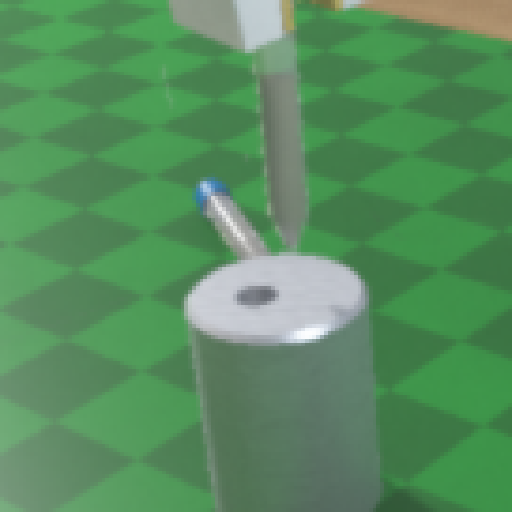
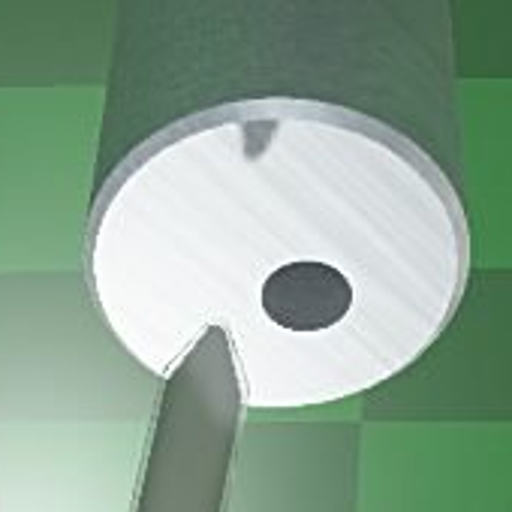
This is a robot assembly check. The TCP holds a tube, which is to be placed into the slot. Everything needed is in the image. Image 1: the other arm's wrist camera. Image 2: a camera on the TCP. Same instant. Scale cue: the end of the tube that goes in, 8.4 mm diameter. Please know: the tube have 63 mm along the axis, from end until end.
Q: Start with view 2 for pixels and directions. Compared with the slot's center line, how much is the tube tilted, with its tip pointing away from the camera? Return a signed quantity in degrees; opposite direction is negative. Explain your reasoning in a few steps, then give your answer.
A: If it were straight, the tube would be seen about 41° from end-on
It's seen about 48° from end-on
Its tail end leans 48 - 41 = 7° away from the camera, so its tip points toward the camera
So: -7
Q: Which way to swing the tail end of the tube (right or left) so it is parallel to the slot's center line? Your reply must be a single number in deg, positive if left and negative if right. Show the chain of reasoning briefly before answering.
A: Tip at (217, 324)
20 mm back along its center line: (182, 492)
If it were straight, that would be at (207, 479)
The difference has a component of 25.7 px left
At about 11.44 px/mm, that's 25.7 / 11.44 = 2.2 mm
Its tail end leans asin(2.2 / 20) = 6° that way, so its tip points right
So: -6
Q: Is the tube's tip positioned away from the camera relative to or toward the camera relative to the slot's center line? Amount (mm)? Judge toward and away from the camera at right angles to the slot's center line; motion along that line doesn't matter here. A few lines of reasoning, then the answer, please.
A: View 2: tip at (217, 324), slot at (306, 296)
View 1: tip at (292, 249), slot at (256, 295)
Let g be the gap along the axis, d the offset away from view 2's camera, and s the offset to the right in view 2
s ≈ -8.4 mm
In view 2 it looks 2.5 mm out along the axis: 0.65 g + 0.76 d + 0.03 s = 2.5
In view 1 it looks 8.6 mm out along the axis: 0.89 g + 0.35 d - 0.3 s = 8.6
Solving: g = 8.1 mm, d = -3.3 mm
So: Toward, 3.3 mm
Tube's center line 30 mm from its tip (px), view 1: (279, 101)
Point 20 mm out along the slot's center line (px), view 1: (245, 205)
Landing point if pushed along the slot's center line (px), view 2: (221, 270)
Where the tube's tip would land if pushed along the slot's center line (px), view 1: (295, 284)
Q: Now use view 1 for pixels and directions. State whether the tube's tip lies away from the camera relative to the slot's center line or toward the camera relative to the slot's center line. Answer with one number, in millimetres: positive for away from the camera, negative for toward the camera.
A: 3.4
